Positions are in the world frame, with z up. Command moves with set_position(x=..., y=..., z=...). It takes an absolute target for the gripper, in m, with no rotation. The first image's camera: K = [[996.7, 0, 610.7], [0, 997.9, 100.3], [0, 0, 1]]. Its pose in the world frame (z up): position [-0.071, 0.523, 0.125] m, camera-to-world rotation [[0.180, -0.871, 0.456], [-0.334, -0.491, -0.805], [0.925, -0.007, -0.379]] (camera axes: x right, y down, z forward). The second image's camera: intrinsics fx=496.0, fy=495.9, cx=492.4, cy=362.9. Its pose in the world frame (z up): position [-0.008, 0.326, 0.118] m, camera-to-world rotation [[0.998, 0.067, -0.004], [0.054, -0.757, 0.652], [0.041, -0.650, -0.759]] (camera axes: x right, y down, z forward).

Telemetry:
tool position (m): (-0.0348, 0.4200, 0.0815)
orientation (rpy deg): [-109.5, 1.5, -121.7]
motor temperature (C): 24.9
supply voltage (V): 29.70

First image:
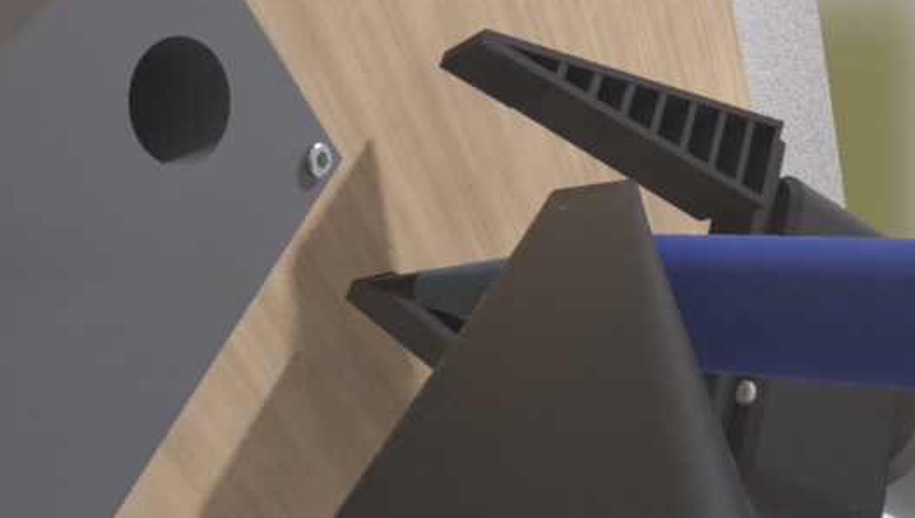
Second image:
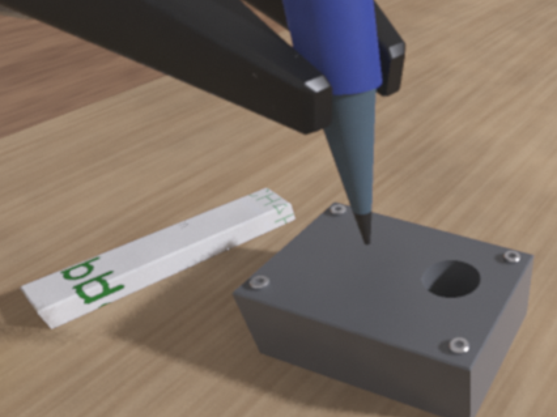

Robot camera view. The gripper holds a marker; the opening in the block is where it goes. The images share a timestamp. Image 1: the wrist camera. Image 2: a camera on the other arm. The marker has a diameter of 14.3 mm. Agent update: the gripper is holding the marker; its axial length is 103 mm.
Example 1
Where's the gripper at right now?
(-0.0348, 0.4200, 0.0815)

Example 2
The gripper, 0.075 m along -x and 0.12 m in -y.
set_position(x=-0.1098, y=0.3000, z=0.0815)

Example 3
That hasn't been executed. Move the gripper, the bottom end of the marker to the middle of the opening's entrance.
set_position(x=-0.0181, y=0.4382, z=0.0576)
